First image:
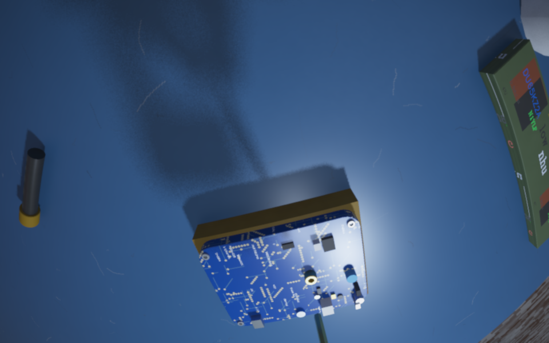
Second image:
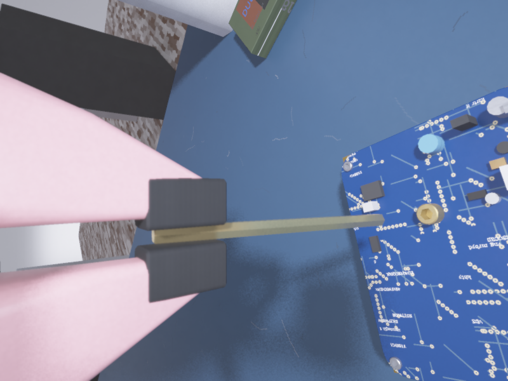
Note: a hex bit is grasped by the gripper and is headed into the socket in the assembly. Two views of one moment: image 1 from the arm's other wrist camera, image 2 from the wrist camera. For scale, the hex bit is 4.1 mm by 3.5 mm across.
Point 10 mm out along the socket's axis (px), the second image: (413,215)
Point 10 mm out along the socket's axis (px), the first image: (313,292)
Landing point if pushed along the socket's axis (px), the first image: (310,279)
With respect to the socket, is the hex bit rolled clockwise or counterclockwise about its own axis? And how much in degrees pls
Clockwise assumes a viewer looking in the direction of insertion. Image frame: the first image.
16° clockwise
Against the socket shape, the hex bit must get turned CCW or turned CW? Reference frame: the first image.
CCW
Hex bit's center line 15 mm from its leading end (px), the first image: (321,334)
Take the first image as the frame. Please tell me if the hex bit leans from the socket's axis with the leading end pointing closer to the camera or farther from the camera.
Farther
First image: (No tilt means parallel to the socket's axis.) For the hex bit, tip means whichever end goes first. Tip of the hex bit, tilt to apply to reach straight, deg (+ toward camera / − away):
9°
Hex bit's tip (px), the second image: (379,219)
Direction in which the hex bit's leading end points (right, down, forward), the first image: [-0.03, -0.22, 0.98]
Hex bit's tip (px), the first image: (317,315)
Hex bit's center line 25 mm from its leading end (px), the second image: (318,223)
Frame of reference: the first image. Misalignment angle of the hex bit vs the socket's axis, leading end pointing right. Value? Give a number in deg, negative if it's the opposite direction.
-2
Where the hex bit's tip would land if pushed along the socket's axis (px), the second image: (422,215)
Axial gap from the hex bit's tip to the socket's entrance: 29 mm
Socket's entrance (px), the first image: (311,280)
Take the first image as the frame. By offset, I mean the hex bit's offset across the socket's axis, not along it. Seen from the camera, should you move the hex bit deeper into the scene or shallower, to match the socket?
Deeper
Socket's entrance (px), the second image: (426,214)
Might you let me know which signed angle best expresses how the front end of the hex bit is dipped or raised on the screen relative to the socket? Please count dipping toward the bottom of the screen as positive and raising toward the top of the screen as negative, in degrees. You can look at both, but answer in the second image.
+2°
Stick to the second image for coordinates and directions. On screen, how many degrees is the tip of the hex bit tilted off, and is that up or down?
2°, down
